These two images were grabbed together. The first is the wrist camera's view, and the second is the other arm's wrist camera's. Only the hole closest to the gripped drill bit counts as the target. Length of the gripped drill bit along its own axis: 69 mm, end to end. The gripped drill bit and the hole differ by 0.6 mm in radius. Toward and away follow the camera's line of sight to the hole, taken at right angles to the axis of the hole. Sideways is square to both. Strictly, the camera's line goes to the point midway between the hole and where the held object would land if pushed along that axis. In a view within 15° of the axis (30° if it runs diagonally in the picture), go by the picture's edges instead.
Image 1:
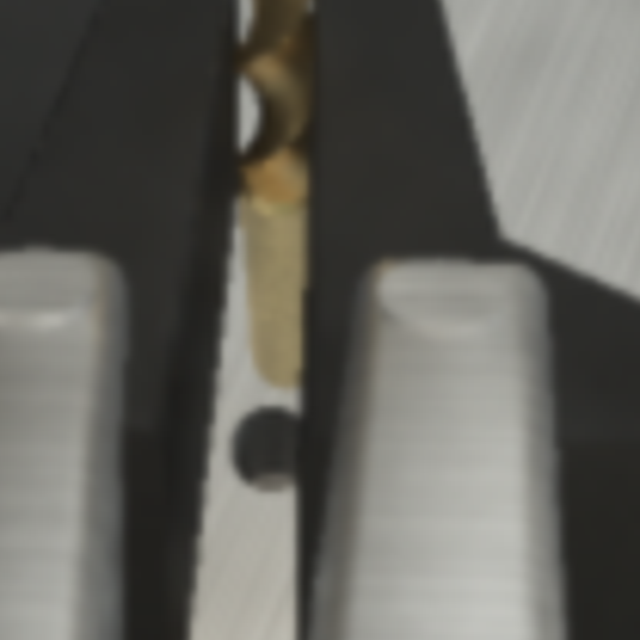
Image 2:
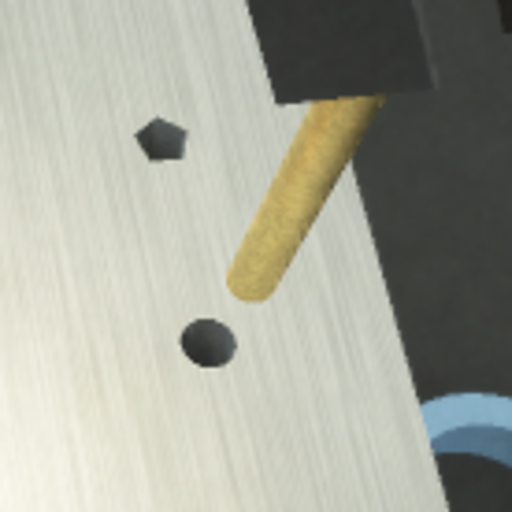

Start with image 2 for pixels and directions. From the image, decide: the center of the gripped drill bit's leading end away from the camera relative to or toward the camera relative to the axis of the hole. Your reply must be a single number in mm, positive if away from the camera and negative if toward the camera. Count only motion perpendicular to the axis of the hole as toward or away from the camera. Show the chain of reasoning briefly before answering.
Image 2: leading end at [249, 284], hole at [208, 343]
Image 1: leading end at [287, 354], hole at [271, 448]
Let g be the gap along the axis, d the offset away from image 2's camera, and s the offset to the right in image 2
s ≈ 0.9 mm
In image 2 it looks 6.7 mm out along the axis: 0.56 g + 0.83 d = 6.7
In image 1 it looks 1.5 mm across the axis (right is positive): -0.9 d - 0.43 s = 1.5
Solving: g = 15.1 mm, d = -2.1 mm
=> -2.1
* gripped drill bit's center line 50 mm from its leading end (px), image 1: [273, 20]
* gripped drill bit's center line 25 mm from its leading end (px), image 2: [343, 107]
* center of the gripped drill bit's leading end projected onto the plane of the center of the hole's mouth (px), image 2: [208, 361]
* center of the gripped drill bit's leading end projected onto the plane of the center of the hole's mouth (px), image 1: [289, 423]
